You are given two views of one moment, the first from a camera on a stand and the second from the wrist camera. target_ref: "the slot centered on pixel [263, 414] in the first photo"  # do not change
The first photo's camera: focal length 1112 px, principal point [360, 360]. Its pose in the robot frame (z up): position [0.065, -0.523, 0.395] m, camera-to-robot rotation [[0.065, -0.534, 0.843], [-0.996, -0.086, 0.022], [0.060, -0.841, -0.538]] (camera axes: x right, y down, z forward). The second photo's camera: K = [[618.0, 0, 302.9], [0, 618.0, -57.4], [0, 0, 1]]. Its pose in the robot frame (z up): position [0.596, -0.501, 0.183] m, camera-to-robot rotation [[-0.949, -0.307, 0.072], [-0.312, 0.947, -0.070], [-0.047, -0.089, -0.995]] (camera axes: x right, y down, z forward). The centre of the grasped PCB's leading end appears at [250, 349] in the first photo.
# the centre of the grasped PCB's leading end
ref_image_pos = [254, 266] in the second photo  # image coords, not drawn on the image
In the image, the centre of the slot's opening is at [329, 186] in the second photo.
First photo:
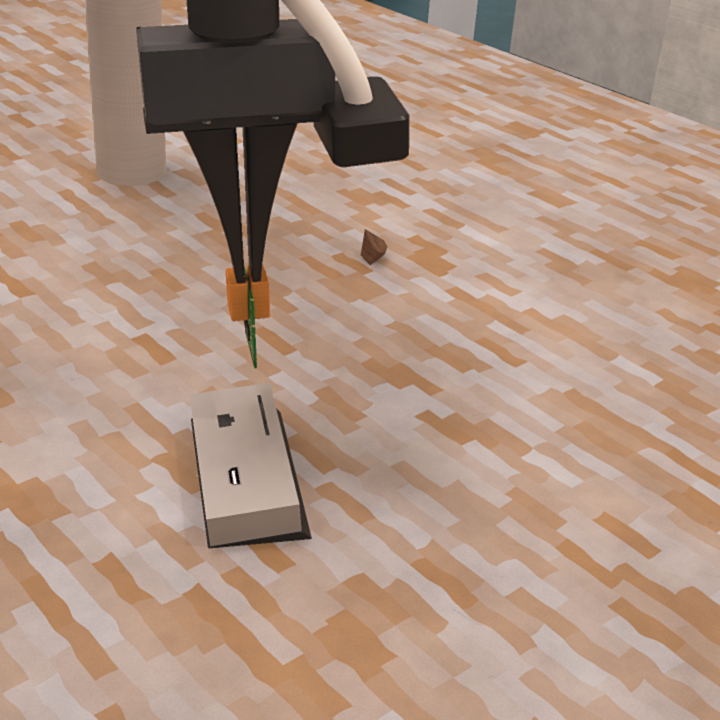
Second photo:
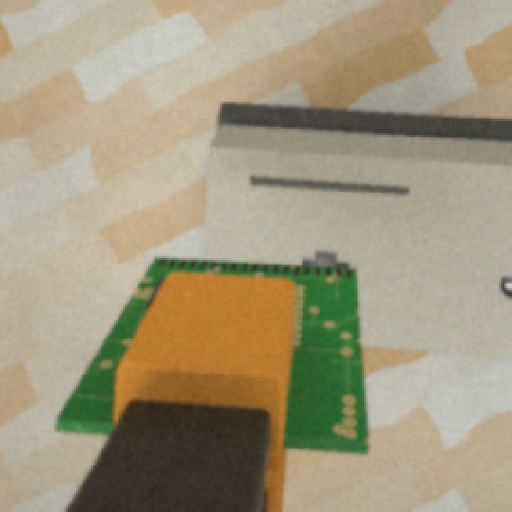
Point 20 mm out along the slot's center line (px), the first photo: [260, 386]
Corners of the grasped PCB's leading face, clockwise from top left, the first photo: [245, 332], [247, 331], [257, 368], [254, 368]
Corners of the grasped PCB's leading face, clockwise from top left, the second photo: [156, 256], [355, 267], [355, 276], [155, 264]
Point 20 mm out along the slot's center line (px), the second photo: [328, 222]
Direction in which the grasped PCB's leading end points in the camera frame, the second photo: [0.05, 0.04, 1.00]
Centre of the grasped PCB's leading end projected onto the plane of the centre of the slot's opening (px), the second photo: [273, 190]
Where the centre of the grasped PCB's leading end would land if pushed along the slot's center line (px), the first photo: [256, 401]

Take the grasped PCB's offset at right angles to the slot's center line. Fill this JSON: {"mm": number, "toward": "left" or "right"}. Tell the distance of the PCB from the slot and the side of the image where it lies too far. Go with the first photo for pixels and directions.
{"mm": 3.0, "toward": "left"}

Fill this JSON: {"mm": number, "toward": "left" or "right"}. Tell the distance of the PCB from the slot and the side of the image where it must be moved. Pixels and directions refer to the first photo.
{"mm": 3.0, "toward": "right"}

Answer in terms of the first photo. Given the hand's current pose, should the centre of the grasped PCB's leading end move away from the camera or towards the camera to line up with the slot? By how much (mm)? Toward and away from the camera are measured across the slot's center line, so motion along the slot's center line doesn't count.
13.9 mm towards

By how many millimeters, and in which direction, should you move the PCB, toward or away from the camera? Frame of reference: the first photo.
13.9 mm toward the camera

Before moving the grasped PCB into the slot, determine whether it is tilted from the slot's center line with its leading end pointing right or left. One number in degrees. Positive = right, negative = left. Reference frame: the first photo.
-3

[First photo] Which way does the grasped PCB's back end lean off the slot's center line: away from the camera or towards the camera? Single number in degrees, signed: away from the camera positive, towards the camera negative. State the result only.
0

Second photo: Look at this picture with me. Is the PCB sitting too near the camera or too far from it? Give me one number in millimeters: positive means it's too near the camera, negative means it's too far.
-3.3 mm

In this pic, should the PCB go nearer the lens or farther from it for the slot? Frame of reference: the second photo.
Nearer
